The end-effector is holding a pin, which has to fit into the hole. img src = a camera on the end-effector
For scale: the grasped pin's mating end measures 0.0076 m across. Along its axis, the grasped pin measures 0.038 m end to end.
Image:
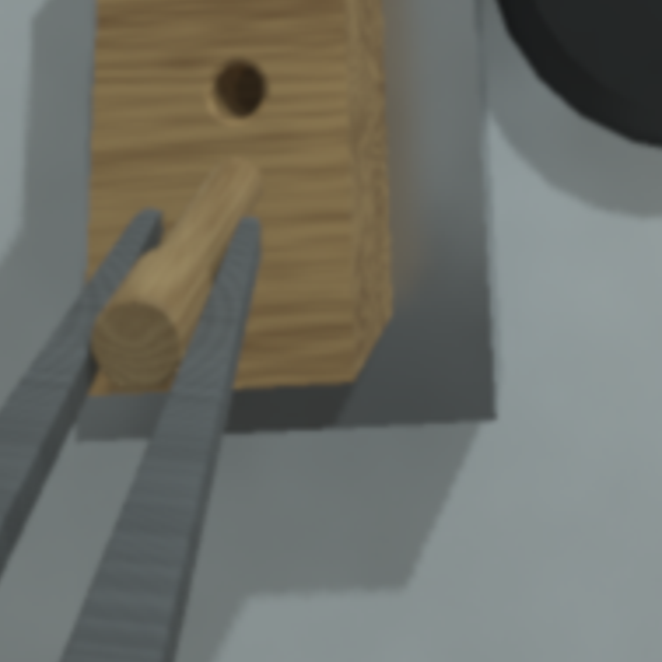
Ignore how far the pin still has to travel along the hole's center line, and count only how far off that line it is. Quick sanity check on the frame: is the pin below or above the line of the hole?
Below
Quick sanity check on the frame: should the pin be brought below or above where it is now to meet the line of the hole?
Above
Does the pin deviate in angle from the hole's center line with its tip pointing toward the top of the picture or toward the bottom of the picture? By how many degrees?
17 deg up
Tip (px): [235, 185]
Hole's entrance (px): [236, 91]
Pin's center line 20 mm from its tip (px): [191, 256]
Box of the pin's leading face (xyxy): [208, 157, 262, 212]
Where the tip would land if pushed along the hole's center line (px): [250, 178]
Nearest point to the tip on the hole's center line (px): [222, 93]
